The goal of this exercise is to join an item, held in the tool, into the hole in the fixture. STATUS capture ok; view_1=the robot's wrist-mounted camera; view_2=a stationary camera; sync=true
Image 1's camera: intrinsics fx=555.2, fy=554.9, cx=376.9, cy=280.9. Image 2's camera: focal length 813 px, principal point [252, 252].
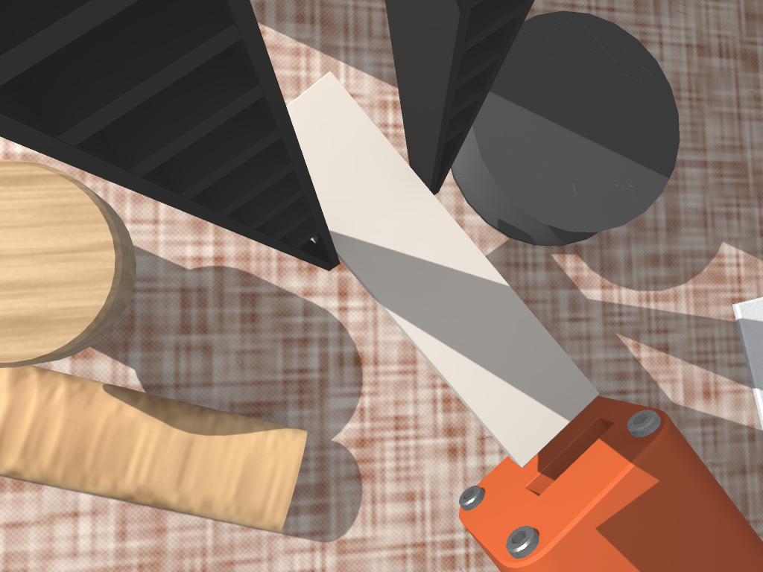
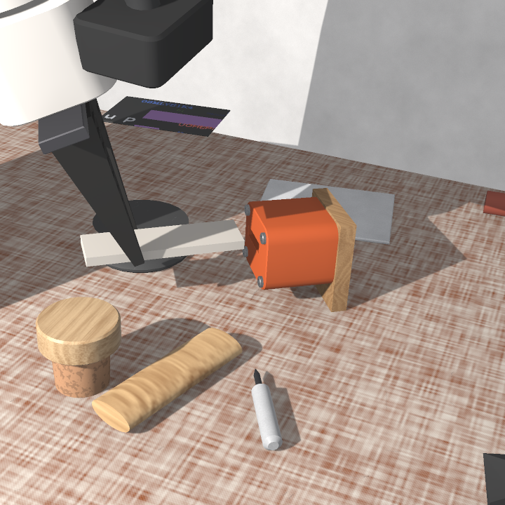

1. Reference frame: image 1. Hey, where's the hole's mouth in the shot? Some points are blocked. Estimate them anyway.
[569, 454]

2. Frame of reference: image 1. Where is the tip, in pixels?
[555, 427]

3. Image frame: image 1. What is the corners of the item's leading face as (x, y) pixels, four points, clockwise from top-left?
[512, 460], [586, 389], [600, 394], [522, 468]

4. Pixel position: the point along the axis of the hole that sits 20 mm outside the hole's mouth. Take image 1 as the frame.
[514, 383]

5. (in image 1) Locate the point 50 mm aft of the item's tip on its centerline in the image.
[401, 246]

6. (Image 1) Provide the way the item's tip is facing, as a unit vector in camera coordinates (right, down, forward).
[0.65, 0.76, 0.06]

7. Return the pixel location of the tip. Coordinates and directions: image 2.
[238, 234]

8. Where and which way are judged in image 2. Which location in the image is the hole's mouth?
[253, 239]

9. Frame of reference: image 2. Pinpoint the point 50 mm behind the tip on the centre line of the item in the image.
[150, 243]

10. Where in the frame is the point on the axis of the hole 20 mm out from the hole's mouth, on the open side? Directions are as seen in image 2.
[218, 242]

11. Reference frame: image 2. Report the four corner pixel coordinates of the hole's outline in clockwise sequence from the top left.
[248, 225], [259, 244], [258, 254], [248, 234]

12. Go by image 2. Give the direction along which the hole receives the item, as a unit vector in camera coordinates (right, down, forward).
[0.97, -0.08, 0.24]

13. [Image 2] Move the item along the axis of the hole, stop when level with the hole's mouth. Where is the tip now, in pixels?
[253, 232]

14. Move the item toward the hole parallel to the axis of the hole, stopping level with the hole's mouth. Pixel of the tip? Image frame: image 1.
[580, 459]

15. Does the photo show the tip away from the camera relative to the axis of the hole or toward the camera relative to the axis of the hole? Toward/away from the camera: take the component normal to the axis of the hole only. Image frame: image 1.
toward

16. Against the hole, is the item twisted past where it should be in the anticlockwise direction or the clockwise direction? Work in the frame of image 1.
clockwise

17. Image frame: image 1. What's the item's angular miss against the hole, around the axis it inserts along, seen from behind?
4 degrees clockwise

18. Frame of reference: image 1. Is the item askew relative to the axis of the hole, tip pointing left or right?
right

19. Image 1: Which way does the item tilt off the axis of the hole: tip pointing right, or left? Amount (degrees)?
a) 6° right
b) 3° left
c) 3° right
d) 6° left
c

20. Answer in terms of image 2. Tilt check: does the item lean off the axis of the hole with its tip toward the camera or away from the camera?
away

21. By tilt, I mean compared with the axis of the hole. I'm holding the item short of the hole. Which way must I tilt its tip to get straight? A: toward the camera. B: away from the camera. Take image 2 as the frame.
A
